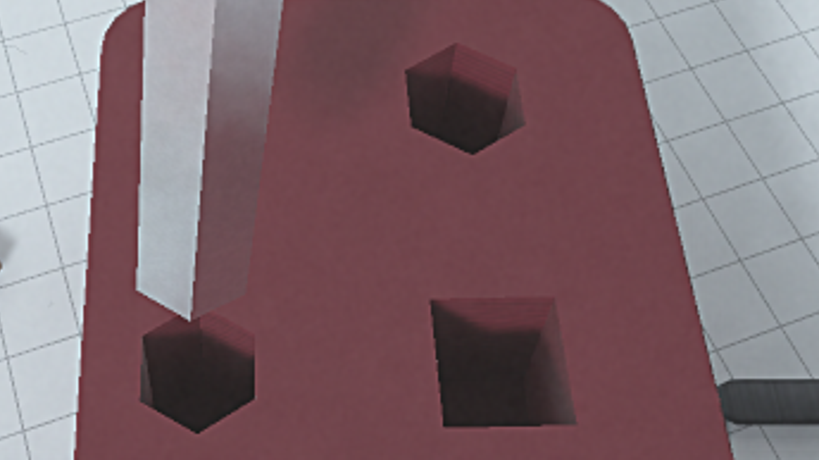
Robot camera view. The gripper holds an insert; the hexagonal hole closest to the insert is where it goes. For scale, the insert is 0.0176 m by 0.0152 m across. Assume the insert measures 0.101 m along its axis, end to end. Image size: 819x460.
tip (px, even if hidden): (192,267)
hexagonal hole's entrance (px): (197,366)
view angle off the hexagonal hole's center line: 21 deg
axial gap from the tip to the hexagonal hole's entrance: 27 mm
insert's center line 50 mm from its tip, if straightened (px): (175,76)
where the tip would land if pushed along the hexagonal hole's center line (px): (198,341)
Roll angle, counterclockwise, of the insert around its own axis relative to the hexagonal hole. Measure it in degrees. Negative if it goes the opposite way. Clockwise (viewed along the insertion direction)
-1
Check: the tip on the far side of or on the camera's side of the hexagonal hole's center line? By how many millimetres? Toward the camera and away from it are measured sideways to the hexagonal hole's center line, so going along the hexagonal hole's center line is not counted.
far side, 4 mm
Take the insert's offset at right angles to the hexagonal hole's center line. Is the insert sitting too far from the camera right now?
Yes
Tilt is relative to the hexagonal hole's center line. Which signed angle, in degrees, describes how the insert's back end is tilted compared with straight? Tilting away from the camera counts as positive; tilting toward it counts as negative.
+7°
